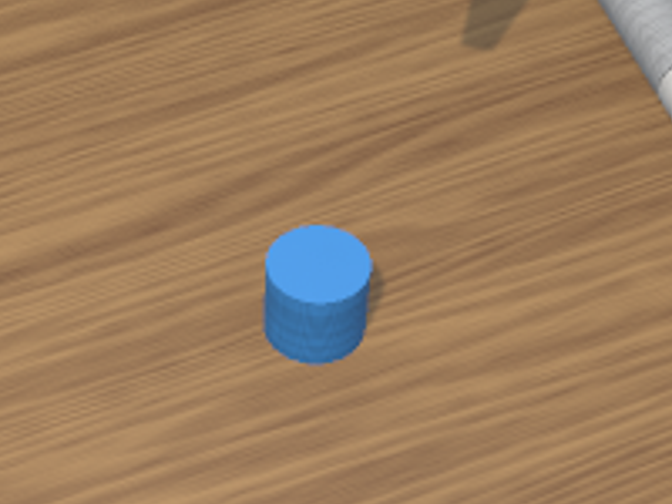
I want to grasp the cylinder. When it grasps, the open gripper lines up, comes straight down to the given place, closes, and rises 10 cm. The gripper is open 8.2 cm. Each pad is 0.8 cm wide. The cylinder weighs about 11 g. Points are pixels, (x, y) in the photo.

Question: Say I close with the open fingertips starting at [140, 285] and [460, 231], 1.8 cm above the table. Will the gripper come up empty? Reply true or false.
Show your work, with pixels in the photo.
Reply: Way in: clear.
The fingers overlap it by 0.5 cm from their tips.
Width at the pads: 2.4 cm
Once gripped, the pads press on it about 15° from head-on.
Weight: about 11 g
Center of mass: [316, 294], 0.7 cm horizontally from the middle of where it's gripped
The pads can hold that.
Answer: false
